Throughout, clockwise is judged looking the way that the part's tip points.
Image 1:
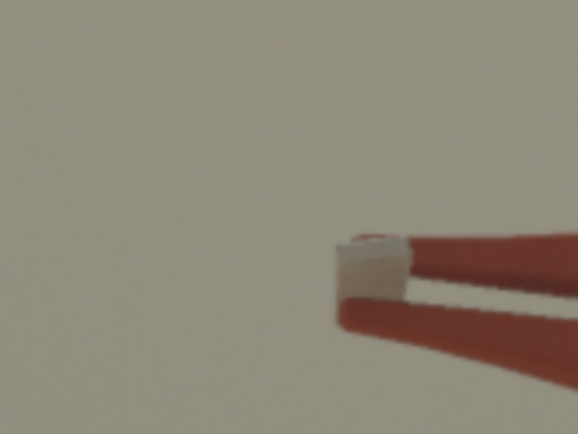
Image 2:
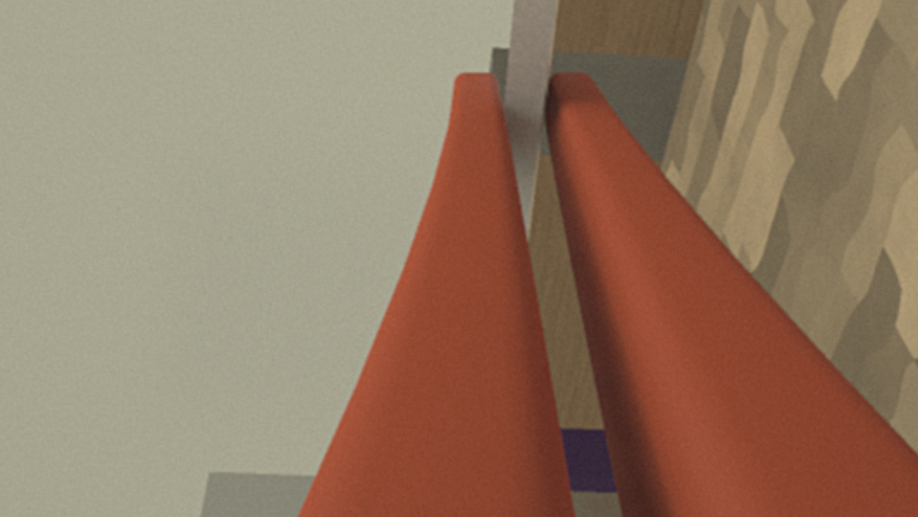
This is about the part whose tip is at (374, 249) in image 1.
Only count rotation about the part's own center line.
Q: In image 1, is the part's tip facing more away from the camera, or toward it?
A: Toward

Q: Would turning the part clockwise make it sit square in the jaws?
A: No
